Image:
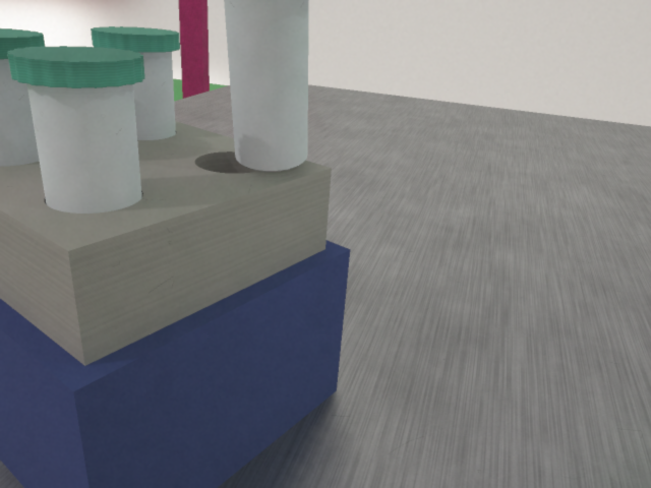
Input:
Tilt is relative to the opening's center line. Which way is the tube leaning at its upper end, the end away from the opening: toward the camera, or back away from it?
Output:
Toward the camera
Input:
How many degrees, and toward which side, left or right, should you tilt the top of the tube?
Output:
3 degrees, right
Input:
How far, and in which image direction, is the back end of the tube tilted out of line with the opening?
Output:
3° to the left
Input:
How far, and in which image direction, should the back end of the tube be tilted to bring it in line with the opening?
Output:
3° to the right
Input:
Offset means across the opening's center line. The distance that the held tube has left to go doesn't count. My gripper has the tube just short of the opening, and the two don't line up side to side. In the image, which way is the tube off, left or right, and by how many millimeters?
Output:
Right, 14.3 mm
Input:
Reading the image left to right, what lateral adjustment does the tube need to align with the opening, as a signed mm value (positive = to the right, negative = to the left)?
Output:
-14.3 mm
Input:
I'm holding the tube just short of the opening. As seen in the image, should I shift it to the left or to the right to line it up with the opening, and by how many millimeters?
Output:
To the left, 14.3 mm
